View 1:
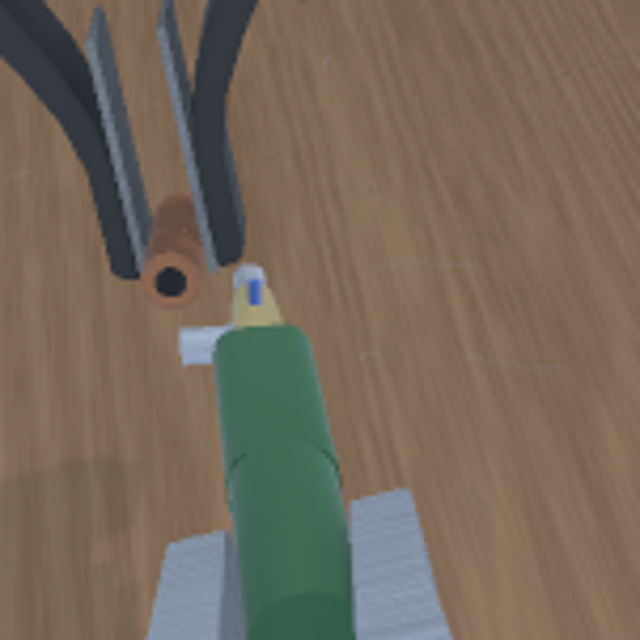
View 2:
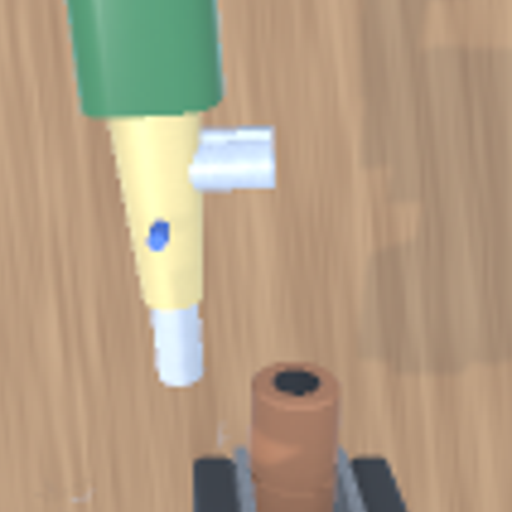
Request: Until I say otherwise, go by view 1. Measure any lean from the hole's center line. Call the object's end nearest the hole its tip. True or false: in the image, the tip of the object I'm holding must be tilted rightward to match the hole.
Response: True
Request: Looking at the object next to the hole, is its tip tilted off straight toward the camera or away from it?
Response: Its tip is tilted off away from the camera.
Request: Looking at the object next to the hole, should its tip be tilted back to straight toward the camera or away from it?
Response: Its tip should be tilted back toward the camera.
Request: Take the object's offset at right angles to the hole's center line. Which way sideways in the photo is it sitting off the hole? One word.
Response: right
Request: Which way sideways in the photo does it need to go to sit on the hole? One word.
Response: left
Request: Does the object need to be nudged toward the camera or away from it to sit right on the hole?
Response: Away from it
